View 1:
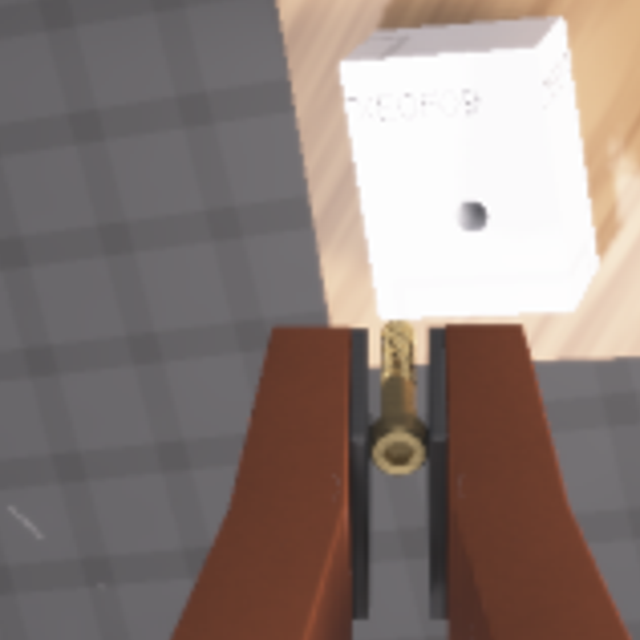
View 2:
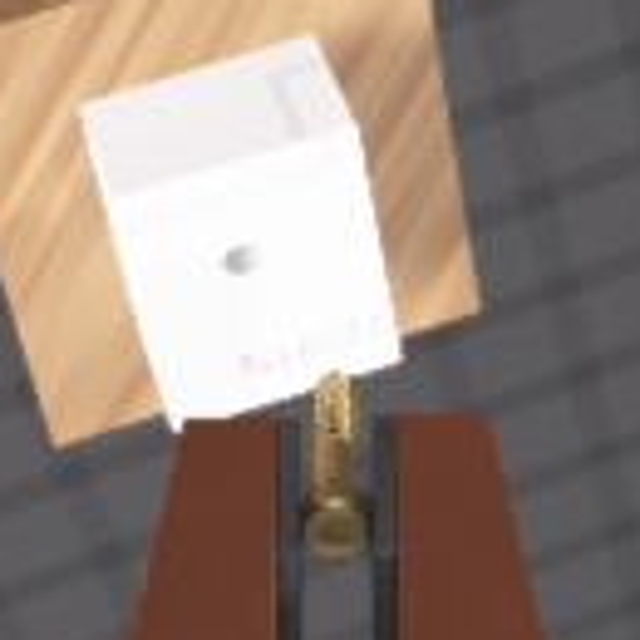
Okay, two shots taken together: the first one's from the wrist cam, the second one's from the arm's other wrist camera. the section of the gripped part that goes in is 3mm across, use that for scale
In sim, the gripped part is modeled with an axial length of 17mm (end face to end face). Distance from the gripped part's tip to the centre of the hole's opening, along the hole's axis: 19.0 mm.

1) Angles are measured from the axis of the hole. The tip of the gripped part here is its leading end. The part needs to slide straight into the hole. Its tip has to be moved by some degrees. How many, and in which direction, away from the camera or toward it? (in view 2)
15 degrees, toward the camera.
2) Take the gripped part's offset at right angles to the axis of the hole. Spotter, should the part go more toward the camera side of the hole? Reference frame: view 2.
No
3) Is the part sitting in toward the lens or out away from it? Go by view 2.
in
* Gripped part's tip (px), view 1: (397, 332)
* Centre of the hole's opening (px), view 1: (471, 216)
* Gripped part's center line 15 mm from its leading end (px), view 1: (398, 439)
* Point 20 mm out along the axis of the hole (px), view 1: (414, 294)
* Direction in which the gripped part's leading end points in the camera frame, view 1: [-0.01, -0.43, 0.90]
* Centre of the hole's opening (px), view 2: (243, 259)
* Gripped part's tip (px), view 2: (335, 386)
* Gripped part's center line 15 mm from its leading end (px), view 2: (336, 514)
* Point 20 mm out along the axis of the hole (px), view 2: (315, 441)
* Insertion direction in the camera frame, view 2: [-0.28, -0.57, 0.77]
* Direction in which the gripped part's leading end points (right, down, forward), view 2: [-0.01, -0.43, 0.90]
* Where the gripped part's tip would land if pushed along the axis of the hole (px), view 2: (265, 215)
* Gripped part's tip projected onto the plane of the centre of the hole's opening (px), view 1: (453, 255)
